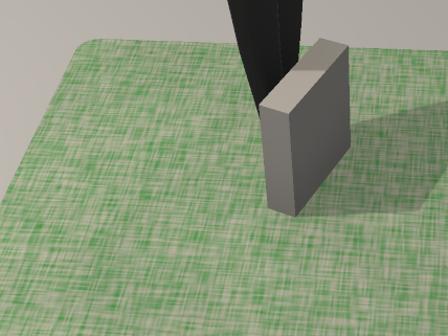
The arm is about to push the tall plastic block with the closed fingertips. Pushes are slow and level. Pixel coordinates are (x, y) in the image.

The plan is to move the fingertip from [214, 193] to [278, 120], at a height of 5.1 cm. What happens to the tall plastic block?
It slides along with almost no turn.
